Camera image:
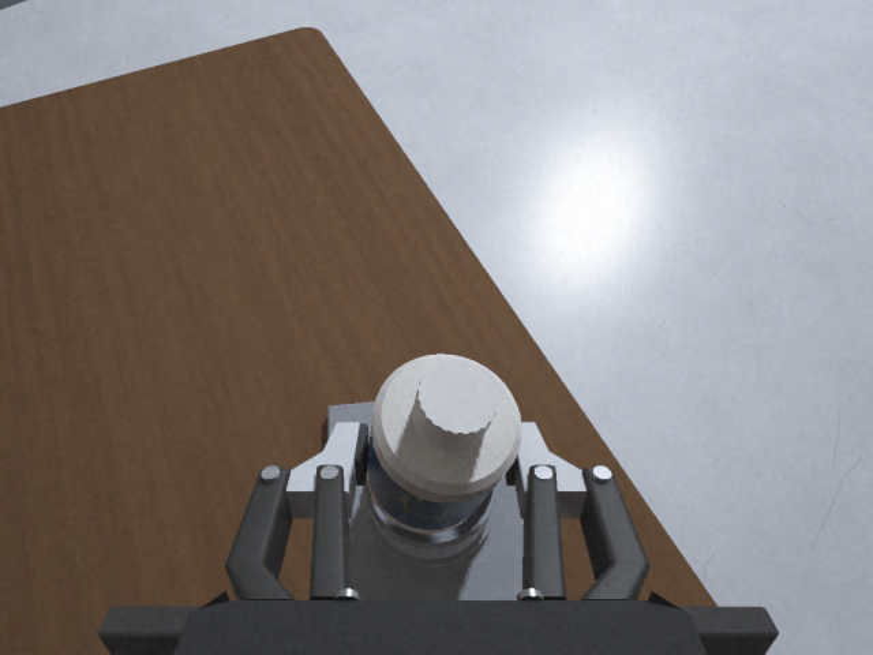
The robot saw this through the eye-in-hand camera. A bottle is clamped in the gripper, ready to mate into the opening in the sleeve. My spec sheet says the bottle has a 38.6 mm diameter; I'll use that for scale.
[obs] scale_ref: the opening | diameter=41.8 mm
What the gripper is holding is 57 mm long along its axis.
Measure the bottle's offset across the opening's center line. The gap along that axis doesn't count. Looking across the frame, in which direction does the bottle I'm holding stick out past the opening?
To the left.
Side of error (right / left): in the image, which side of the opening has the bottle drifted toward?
Left
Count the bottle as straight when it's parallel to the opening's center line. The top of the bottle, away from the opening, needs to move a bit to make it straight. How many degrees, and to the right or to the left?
8° to the left
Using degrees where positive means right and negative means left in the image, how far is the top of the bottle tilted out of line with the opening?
8°
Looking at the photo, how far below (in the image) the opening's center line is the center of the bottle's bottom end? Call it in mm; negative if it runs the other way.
0
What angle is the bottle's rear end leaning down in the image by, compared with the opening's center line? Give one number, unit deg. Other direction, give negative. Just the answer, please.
-3
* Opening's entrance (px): [430, 476]
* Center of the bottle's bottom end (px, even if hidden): [426, 472]
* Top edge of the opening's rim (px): [430, 417]
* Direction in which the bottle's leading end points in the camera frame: [-0.14, 0.54, 0.83]
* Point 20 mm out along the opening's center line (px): [430, 458]
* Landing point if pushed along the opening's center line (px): [426, 476]
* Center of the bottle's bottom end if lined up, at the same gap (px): [430, 472]
